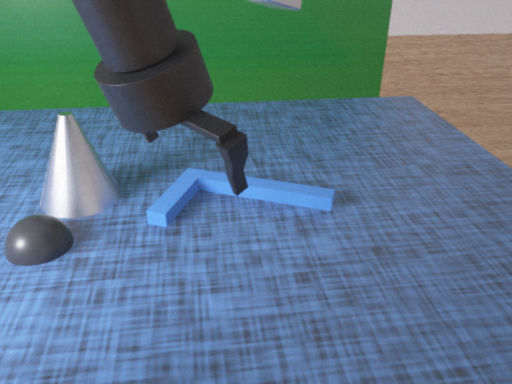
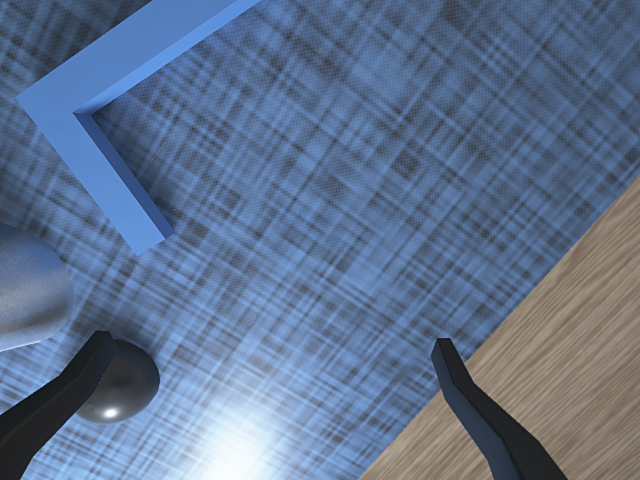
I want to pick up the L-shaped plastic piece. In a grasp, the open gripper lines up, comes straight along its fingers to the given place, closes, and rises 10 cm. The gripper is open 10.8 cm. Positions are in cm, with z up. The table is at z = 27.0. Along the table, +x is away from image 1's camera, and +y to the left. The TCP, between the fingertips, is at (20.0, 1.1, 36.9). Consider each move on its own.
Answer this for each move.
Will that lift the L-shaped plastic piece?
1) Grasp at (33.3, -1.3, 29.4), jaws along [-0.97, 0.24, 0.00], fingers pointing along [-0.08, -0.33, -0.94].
No.
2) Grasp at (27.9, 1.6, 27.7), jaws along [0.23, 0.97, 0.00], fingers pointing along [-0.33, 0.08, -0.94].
Yes.
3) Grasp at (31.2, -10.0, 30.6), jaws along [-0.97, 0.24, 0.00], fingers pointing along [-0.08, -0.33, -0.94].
No.
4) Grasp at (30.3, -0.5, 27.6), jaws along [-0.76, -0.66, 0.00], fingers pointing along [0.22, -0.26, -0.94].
No.
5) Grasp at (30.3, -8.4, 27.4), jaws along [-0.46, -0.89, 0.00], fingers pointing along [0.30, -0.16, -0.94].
No.
